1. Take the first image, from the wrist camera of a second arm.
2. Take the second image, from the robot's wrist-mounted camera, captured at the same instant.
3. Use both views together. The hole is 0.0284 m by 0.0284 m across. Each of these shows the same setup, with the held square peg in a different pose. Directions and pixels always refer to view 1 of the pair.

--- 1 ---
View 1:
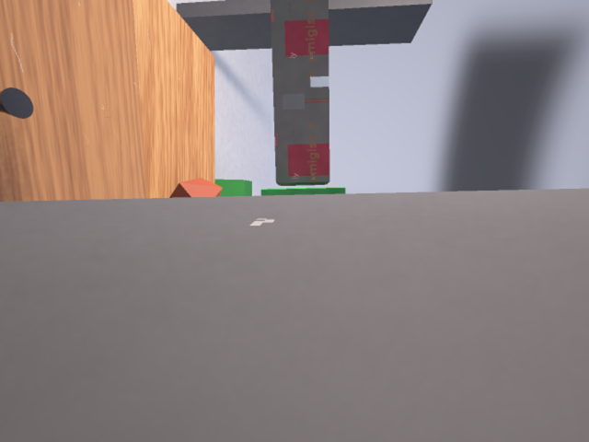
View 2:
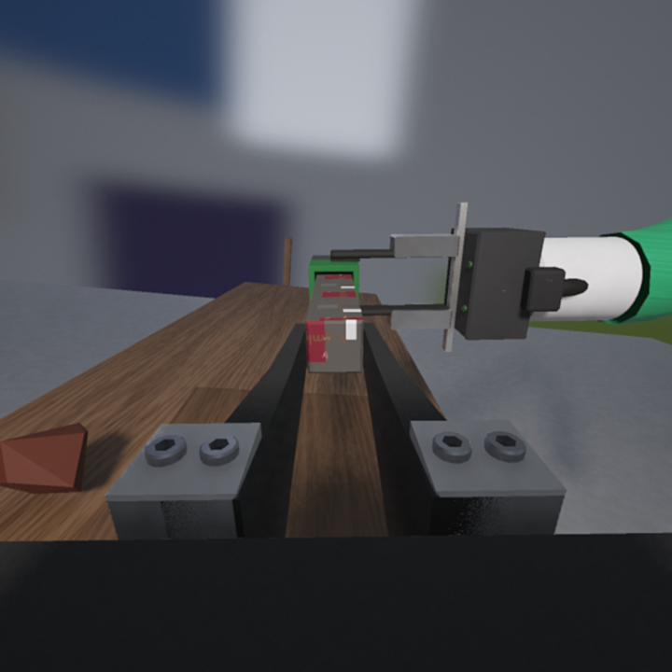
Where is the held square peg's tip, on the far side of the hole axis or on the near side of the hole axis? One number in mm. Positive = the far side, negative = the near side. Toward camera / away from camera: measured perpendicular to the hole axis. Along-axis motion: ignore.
0
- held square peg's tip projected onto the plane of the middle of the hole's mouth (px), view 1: [302, 187]
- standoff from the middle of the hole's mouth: 1 mm

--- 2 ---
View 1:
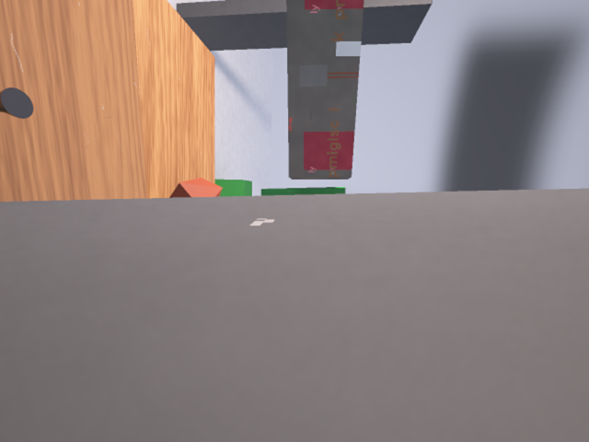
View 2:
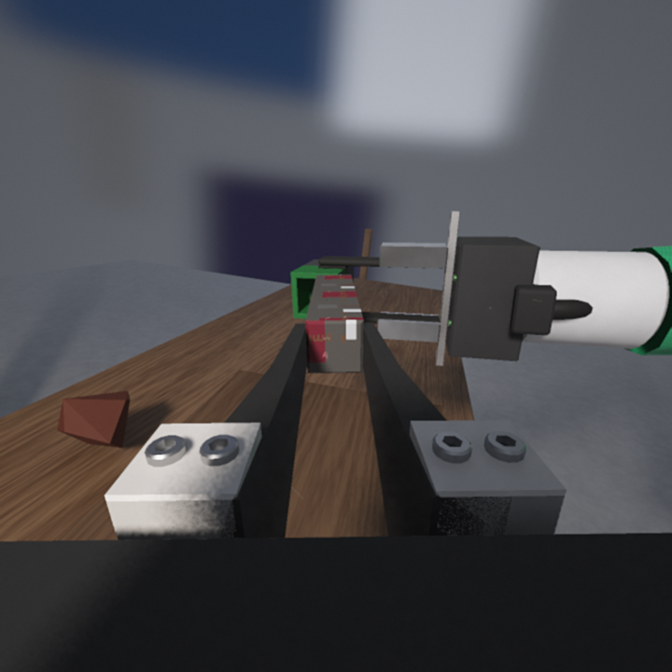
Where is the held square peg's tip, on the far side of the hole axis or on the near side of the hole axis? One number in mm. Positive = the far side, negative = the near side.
-17
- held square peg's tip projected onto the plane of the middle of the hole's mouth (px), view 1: [318, 187]
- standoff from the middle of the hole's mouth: 6 mm

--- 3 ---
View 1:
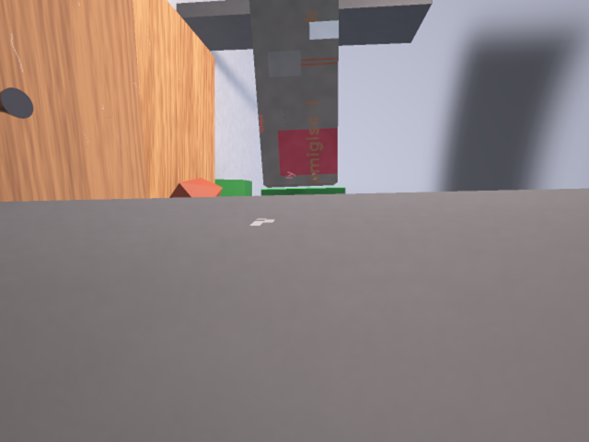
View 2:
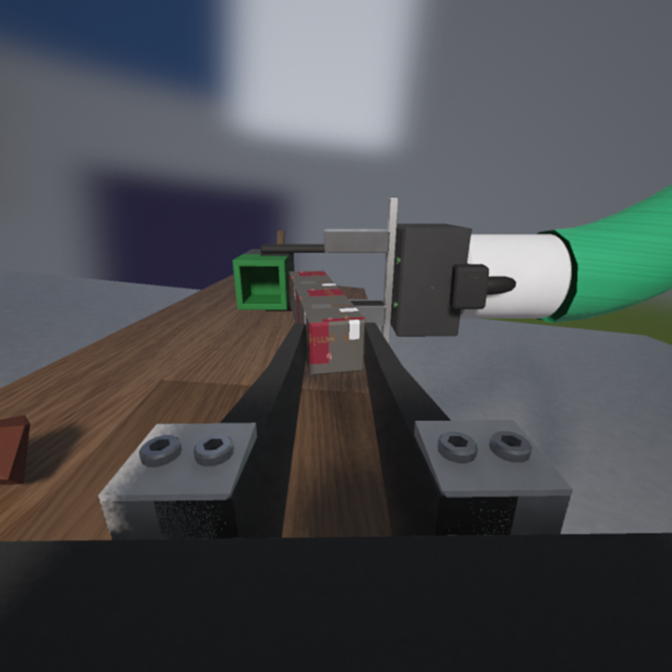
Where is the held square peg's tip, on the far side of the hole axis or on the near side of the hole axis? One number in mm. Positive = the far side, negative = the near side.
-34
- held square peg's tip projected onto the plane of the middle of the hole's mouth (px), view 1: [300, 187]
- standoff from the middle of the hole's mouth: 2 mm

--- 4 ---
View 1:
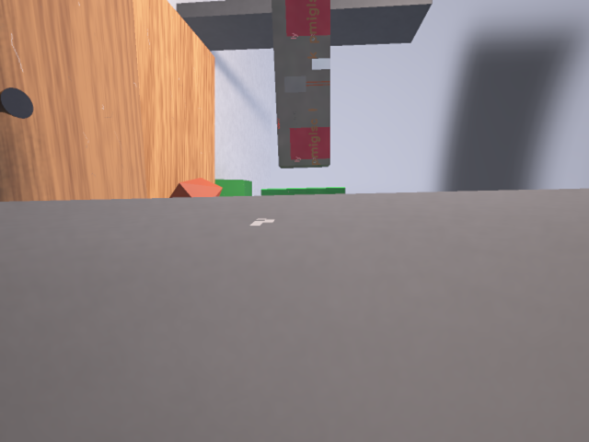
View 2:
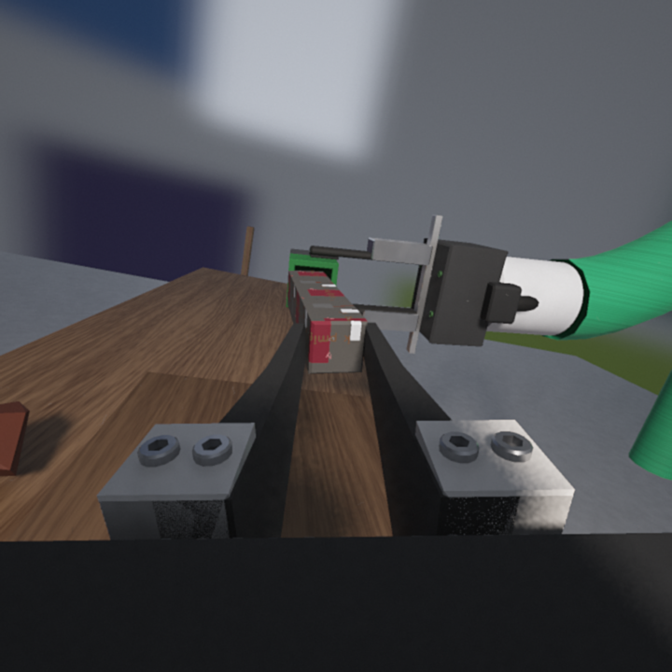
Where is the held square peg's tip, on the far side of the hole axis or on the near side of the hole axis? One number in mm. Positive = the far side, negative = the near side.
6
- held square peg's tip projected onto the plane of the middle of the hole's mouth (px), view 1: [303, 187]
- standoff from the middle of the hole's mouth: 11 mm
